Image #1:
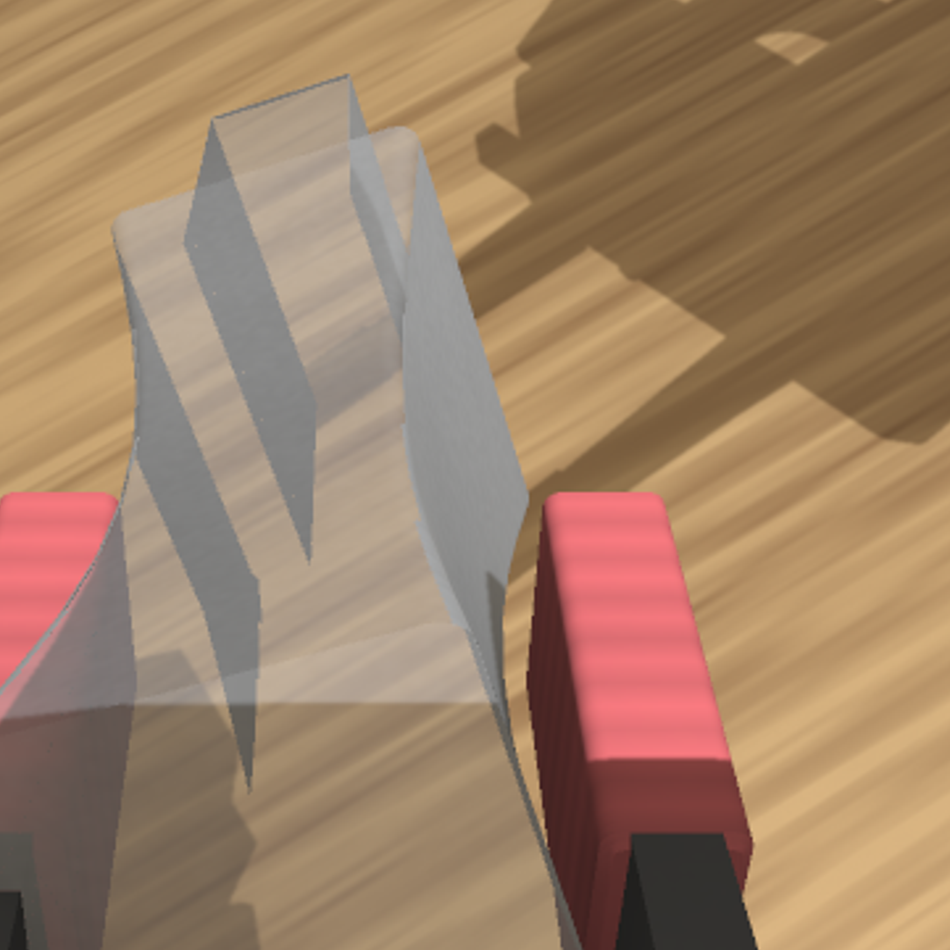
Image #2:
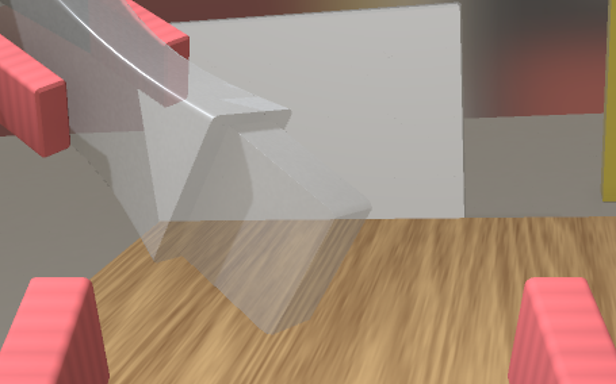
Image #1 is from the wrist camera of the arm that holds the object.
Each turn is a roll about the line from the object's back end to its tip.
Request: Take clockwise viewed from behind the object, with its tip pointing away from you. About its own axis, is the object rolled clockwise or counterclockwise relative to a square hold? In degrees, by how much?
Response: counterclockwise, 18°
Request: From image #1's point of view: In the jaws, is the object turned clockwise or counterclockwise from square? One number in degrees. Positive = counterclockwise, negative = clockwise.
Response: 18
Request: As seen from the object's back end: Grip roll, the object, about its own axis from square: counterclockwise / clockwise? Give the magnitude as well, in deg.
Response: counterclockwise, 18°
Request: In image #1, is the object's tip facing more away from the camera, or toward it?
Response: away
